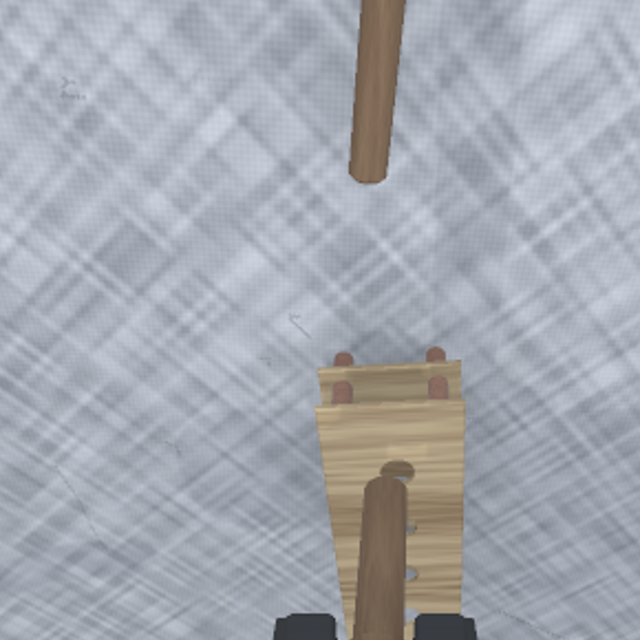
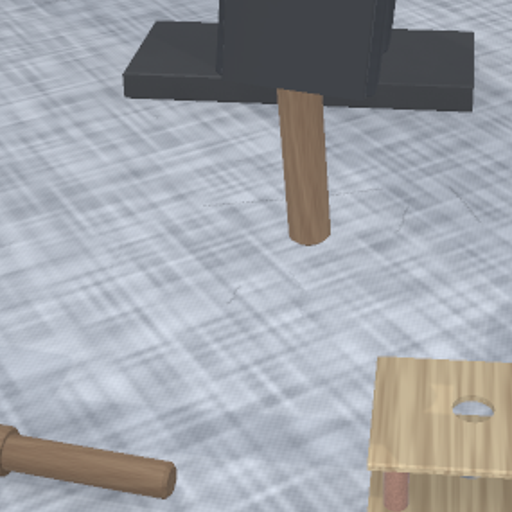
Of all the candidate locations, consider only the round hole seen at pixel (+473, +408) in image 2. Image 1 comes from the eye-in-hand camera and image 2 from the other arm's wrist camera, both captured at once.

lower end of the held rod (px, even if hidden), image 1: [385, 489]
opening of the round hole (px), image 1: [397, 473]
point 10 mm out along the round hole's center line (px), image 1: [398, 501]
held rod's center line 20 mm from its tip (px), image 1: [381, 568]
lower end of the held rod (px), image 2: [310, 236]
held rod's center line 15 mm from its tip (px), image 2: [305, 167]
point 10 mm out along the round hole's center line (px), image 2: [475, 368]
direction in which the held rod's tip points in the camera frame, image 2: [0.05, 0.86, 0.50]
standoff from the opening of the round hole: 40 mm
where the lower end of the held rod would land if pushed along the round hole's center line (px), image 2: [312, 404]
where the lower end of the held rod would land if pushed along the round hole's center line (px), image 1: [384, 361]

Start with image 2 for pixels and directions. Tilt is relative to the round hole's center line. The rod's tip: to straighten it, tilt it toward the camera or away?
Toward, by 2°.

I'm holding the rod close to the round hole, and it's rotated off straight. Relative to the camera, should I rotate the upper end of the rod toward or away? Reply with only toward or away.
away

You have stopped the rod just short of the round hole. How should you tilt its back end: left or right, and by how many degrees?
Right, 3°

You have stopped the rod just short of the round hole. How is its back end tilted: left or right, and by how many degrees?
Left, 3°
